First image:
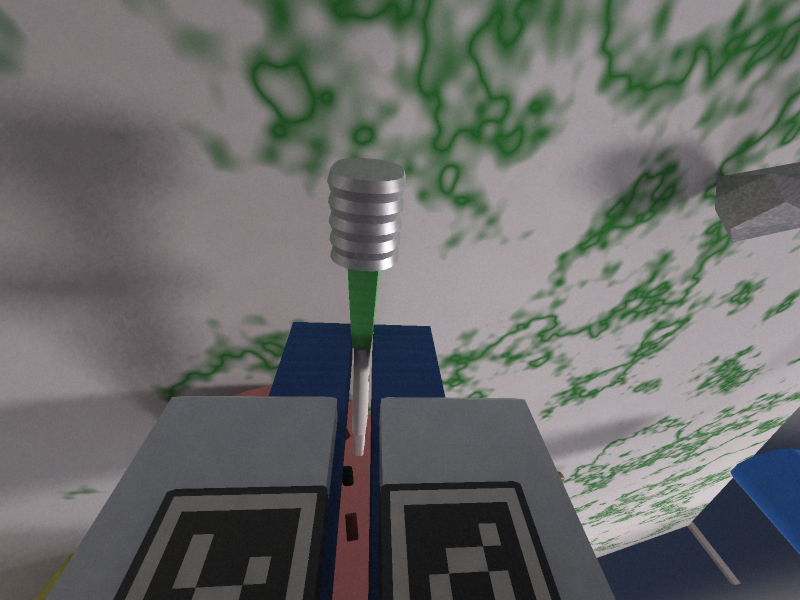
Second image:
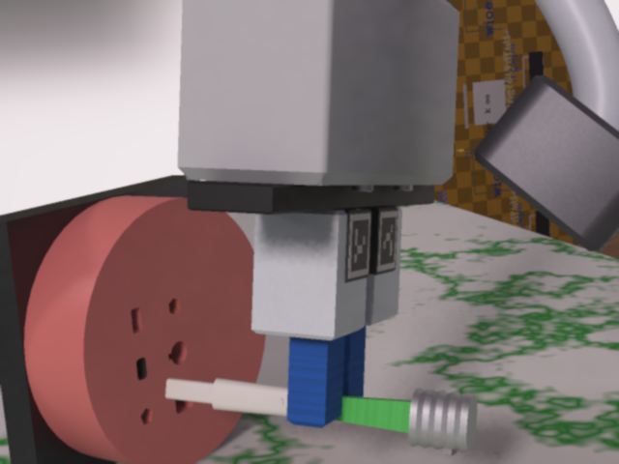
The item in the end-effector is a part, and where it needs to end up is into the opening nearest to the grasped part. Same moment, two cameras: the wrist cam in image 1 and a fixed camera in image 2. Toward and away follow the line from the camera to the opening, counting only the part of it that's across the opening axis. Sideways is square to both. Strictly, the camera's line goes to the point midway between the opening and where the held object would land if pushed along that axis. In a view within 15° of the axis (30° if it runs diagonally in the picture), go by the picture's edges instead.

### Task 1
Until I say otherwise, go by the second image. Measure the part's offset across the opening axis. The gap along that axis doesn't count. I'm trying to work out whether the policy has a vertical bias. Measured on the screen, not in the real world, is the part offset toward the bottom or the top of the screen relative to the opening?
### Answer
Bottom
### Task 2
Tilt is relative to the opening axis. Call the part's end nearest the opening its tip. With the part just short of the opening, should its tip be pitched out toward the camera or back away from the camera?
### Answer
Back away from the camera
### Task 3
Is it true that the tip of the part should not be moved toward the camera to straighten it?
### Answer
Yes
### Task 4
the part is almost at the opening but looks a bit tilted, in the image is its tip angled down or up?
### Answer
its tip is angled down.
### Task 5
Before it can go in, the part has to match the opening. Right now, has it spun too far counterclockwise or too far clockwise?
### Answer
clockwise
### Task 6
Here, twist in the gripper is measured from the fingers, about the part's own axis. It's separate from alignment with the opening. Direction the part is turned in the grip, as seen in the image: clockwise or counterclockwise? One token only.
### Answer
clockwise
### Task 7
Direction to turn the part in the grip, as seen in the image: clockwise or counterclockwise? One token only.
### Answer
counterclockwise
